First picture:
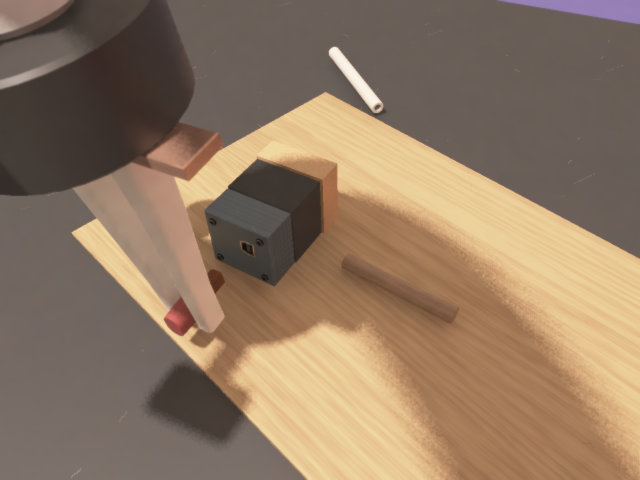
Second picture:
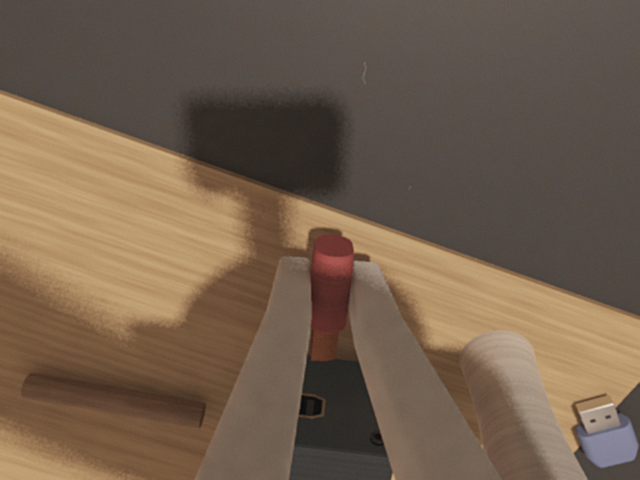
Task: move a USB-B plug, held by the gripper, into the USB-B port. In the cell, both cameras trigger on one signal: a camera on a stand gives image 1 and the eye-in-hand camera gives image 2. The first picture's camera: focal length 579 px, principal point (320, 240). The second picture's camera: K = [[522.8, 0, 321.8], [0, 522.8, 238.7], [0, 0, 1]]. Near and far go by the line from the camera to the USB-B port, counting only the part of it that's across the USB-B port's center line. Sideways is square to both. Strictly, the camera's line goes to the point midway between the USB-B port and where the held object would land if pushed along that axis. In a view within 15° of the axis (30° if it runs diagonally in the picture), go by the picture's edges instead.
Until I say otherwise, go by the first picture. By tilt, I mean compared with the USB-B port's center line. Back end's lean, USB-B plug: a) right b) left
a

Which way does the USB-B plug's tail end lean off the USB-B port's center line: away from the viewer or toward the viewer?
Away

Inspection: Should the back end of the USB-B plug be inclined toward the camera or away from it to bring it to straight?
The back end should be inclined 3.5° toward the camera.
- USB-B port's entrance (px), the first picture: (247, 248)
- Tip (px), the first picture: (217, 274)
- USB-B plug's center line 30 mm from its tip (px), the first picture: (181, 317)
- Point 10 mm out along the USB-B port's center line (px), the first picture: (236, 260)
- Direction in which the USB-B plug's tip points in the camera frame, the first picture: [0.51, -0.68, 0.53]
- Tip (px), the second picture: (322, 353)
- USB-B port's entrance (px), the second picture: (310, 405)
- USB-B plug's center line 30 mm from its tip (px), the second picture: (332, 265)
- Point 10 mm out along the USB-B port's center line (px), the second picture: (312, 383)
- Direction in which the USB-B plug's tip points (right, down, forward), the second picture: [-0.08, 0.90, 0.43]
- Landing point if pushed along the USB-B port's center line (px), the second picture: (316, 407)
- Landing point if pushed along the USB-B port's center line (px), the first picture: (244, 246)

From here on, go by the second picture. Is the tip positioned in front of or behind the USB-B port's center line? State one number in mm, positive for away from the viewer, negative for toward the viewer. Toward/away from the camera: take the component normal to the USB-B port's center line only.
-0.2

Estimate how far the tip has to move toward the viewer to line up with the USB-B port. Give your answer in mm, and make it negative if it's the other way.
-0.2
